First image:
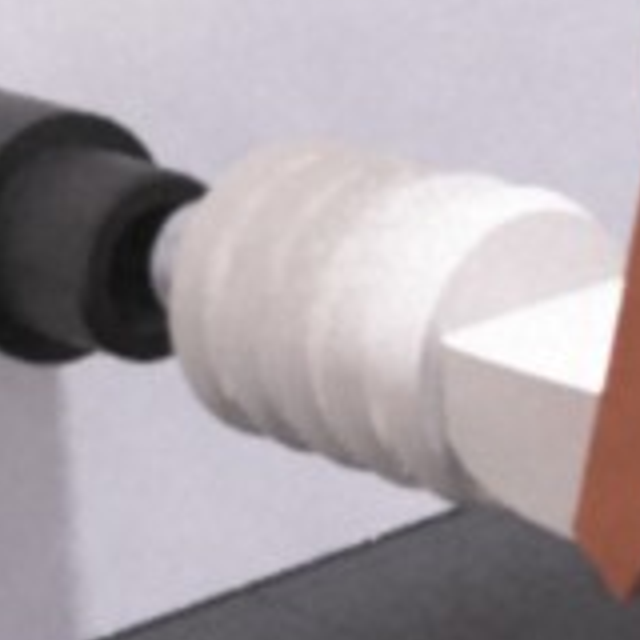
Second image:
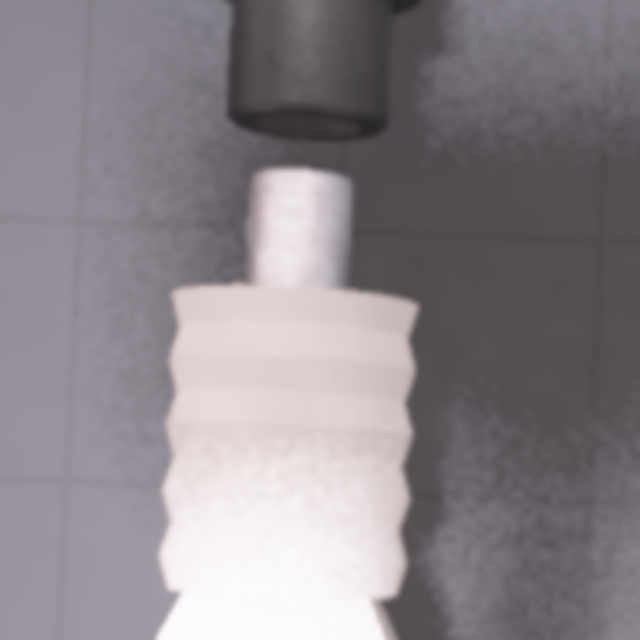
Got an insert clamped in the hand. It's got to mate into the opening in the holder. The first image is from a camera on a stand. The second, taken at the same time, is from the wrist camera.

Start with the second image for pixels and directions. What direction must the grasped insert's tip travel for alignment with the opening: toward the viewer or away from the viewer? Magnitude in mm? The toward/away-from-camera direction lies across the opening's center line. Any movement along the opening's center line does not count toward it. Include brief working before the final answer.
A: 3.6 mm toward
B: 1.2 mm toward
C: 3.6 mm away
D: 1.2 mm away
The second image: leading end at (301, 179), opening at (307, 126)
The first image: leading end at (199, 259), opening at (160, 268)
Let g be the gap along the axis, d the offset away from the second image's camera, and s the offset to the right in the second image
s ≈ -0.2 mm
In the second image it looks 3.6 mm out along the axis: 0.98 g + 0.2 d = 3.6
In the first image it looks -1.1 mm across the axis (down is positive): 0.95 d - 0.32 s = -1.1
Solving: g = 3.9 mm, d = -1.2 mm
So: D
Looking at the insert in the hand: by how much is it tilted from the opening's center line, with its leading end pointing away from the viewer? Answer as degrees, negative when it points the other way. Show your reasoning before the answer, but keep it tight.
If it were straight, the insert would be seen about 80° from end-on
It's seen about 80° from end-on
Its tail end leans 80 - 80 = 0°
So: 0
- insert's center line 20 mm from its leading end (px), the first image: (427, 326)
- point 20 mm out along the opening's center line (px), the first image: (382, 336)
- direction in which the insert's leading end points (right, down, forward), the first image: [-0.65, -0.08, 0.76]
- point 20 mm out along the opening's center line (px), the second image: (294, 412)
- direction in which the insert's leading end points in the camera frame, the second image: [0.04, -1.00, 0.04]
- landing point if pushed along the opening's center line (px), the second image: (304, 122)
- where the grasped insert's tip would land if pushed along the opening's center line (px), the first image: (158, 247)
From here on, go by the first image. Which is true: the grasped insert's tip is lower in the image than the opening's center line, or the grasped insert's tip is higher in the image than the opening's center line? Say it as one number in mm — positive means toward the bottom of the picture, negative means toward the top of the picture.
-1.1
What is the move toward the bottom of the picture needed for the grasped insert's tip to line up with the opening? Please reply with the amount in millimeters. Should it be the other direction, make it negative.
1.1
